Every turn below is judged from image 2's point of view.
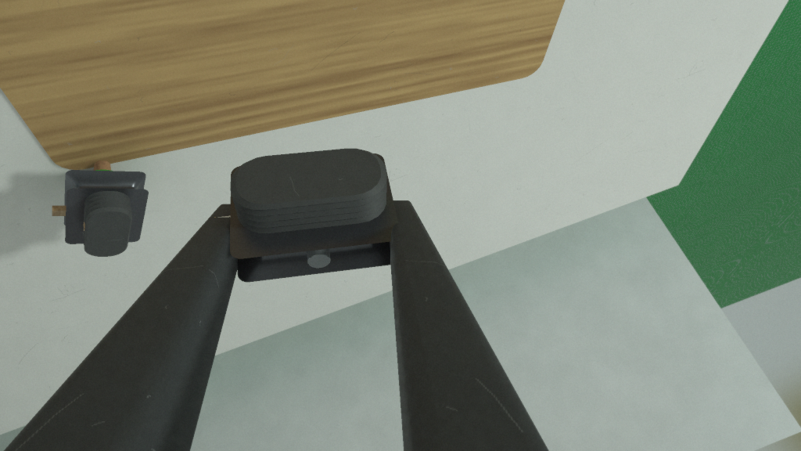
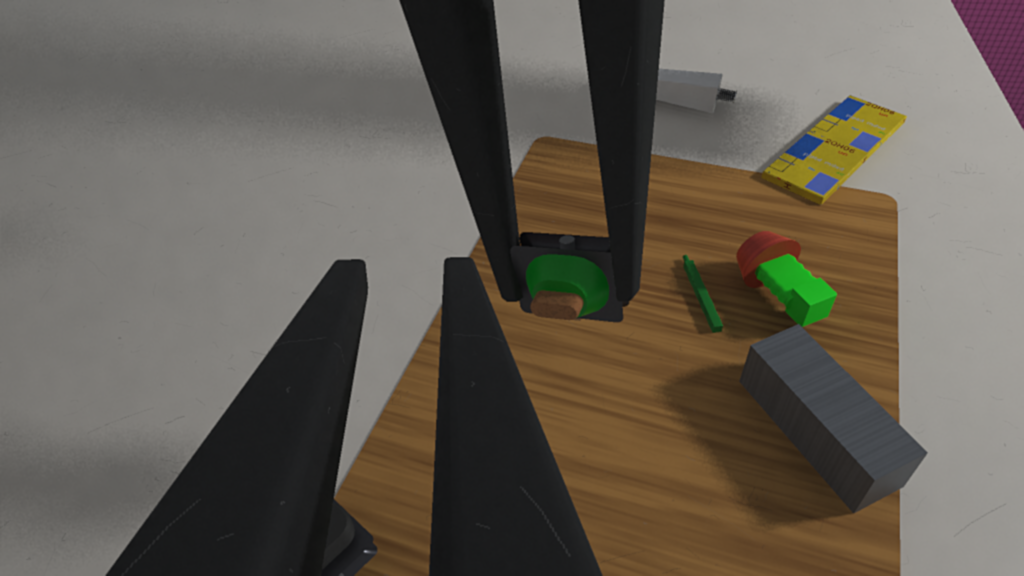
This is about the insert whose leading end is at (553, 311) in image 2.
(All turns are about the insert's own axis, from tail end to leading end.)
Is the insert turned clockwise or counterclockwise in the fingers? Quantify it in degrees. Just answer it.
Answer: Clockwise, 6.9 deg

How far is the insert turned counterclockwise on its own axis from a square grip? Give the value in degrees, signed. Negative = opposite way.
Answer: -6.9
